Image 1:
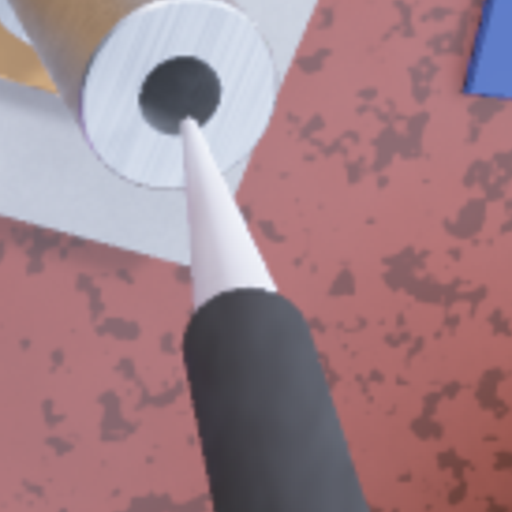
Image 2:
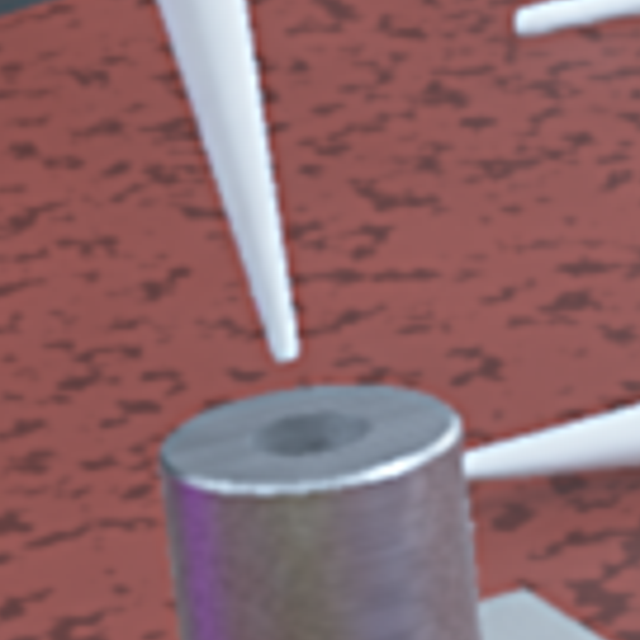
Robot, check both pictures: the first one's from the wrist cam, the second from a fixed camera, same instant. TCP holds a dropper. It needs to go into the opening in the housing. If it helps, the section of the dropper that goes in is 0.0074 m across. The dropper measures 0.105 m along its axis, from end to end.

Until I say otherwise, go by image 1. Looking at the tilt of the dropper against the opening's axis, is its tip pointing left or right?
Right
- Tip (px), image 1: x=188, y=125
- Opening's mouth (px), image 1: x=180, y=95
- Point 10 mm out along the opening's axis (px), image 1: x=212, y=141
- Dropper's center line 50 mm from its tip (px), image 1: x=270, y=435
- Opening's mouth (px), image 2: x=308, y=433
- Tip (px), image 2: x=286, y=356
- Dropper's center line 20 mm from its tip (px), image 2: x=217, y=68
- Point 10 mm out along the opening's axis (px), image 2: x=293, y=292
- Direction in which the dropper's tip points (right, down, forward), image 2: [0.21, 0.97, 0.12]
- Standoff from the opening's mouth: 5.5 mm
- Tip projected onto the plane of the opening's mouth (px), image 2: x=295, y=434
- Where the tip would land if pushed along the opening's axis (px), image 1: x=171, y=100
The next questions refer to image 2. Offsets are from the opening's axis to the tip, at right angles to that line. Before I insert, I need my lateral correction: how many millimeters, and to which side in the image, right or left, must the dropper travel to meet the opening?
0.9 mm, right
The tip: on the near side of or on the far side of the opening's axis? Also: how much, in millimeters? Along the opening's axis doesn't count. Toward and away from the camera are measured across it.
Far side, 0.3 mm
